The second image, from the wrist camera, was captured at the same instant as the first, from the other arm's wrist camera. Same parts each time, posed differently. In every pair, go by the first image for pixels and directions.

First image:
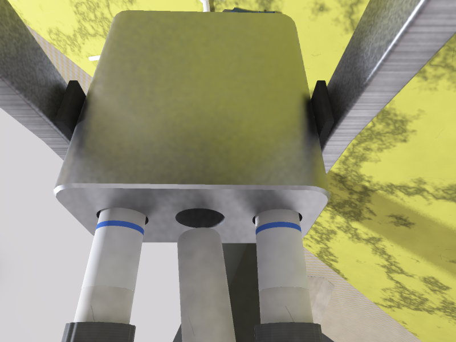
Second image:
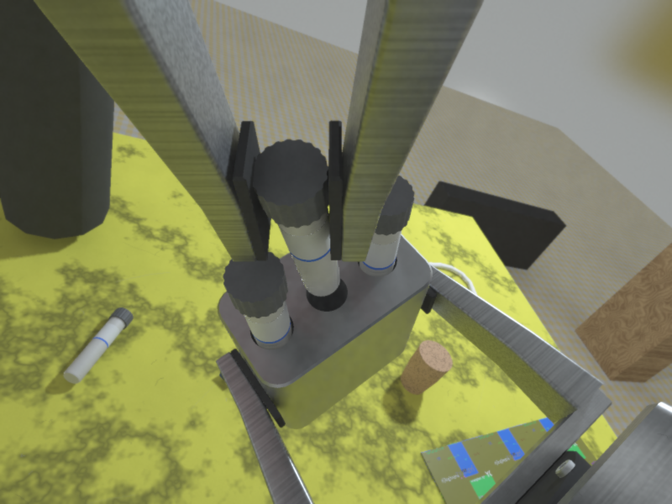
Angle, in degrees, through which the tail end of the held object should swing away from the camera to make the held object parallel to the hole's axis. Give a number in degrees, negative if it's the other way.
+5

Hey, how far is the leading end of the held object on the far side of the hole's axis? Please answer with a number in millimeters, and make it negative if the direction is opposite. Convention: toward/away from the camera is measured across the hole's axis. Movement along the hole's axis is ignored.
+3

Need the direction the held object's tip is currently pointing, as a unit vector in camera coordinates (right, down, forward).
[-0.15, -0.79, 0.59]

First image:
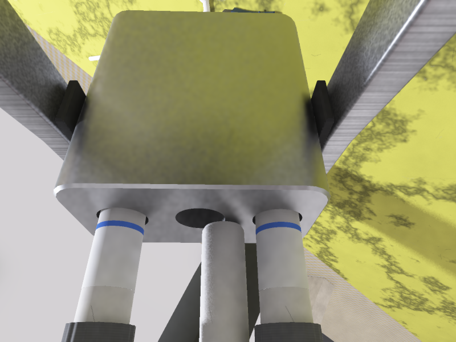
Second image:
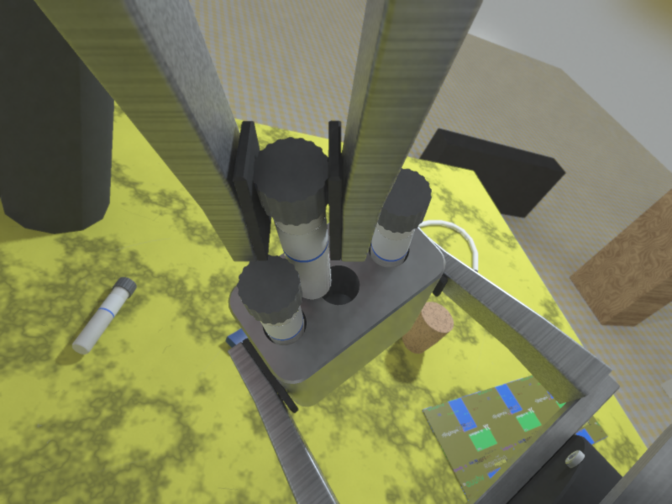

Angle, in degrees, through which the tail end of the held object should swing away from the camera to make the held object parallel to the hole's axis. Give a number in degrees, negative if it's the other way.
0

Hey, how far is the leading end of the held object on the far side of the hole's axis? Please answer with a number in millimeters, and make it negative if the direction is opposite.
+5

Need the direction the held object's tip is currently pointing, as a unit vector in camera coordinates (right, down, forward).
[-0.02, -0.85, 0.53]

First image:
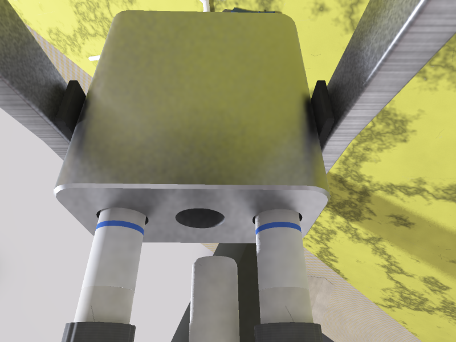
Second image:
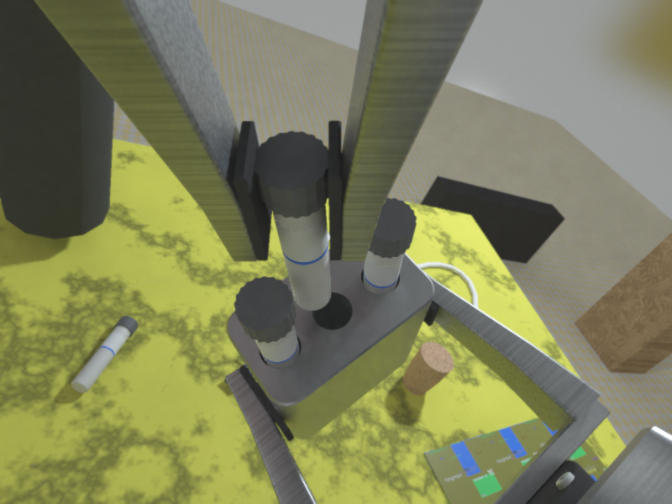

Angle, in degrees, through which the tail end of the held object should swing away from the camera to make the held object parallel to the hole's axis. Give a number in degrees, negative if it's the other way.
0

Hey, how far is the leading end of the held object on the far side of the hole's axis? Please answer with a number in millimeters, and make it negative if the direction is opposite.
+4

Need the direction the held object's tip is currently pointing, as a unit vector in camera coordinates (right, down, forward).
[-0.02, -0.84, 0.54]

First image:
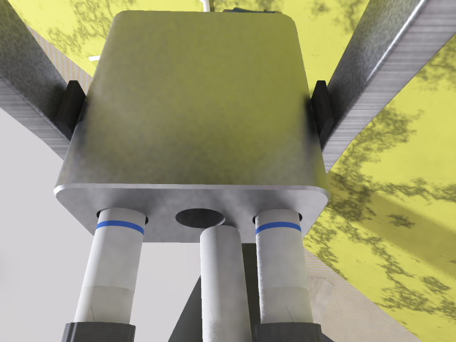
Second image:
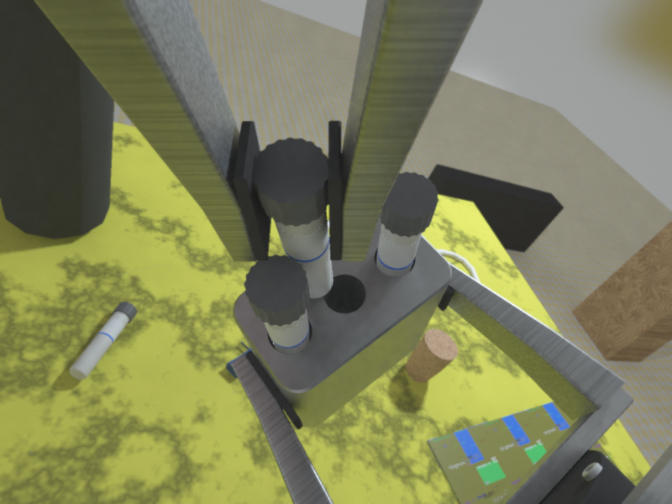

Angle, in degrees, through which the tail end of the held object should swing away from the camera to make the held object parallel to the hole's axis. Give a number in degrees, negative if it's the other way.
+4

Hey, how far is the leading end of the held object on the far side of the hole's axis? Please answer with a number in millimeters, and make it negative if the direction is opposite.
+8

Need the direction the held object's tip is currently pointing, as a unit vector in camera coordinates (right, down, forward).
[-0.08, -0.81, 0.58]

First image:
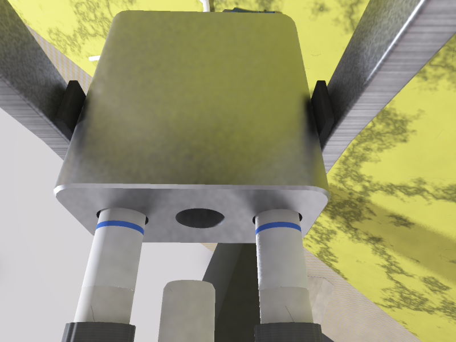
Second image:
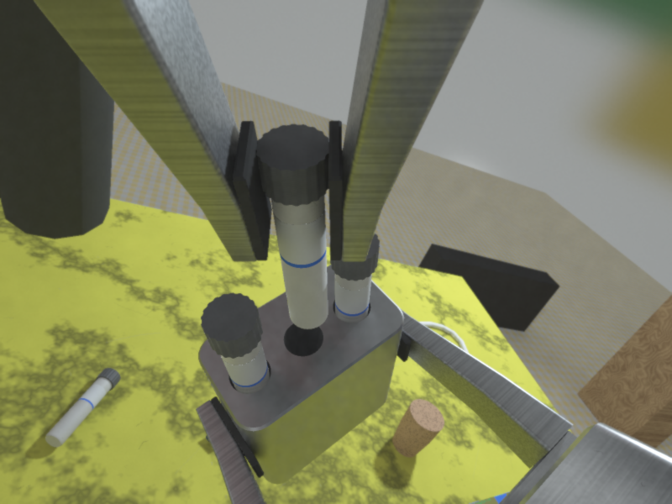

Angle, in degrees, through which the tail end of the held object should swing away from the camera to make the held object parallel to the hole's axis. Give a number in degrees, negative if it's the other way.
0

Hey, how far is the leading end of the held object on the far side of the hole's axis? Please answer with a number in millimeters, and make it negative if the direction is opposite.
-2

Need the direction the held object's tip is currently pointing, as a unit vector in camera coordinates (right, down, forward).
[0.00, -0.85, 0.53]
